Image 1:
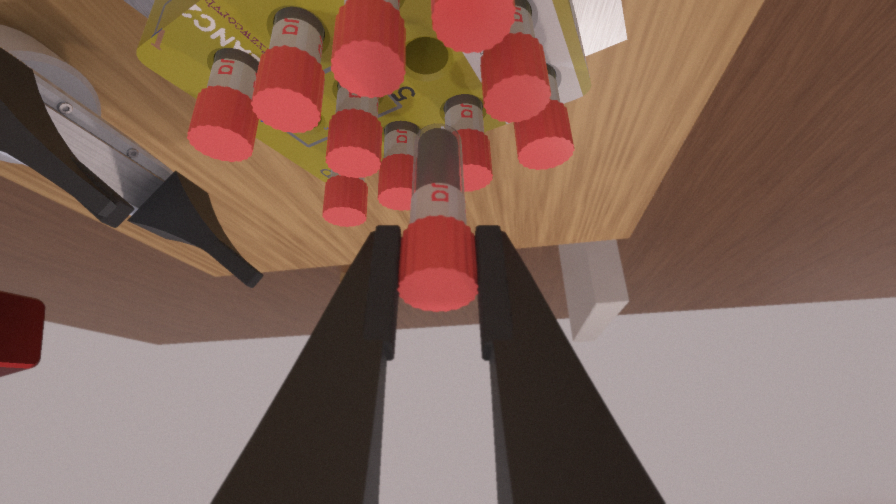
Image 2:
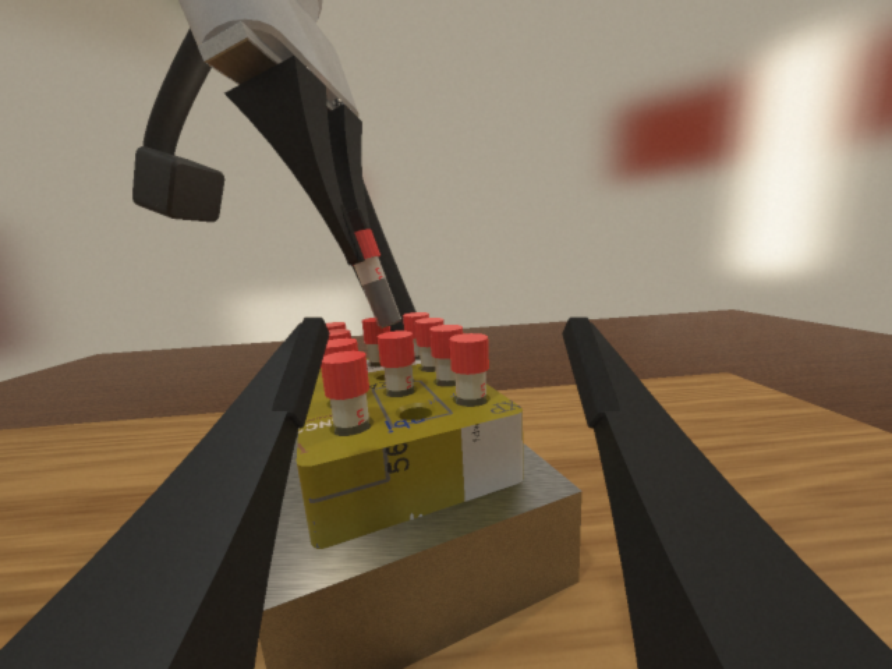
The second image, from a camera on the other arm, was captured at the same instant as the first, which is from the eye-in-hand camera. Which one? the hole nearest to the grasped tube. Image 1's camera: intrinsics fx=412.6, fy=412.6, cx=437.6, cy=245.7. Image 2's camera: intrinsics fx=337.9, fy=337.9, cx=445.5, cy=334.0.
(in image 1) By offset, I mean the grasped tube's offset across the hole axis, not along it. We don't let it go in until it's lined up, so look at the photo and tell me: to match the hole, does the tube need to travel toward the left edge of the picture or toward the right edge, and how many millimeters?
Toward the left edge, 3.2 mm
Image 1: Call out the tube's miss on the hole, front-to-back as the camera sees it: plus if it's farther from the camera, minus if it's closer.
+2.8 mm
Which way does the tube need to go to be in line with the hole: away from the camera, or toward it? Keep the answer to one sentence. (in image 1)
It needs to go toward the camera.
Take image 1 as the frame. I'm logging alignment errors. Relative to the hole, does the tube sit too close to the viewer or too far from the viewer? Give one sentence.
It sits too far from the viewer.
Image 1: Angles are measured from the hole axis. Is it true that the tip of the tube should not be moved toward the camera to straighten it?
No
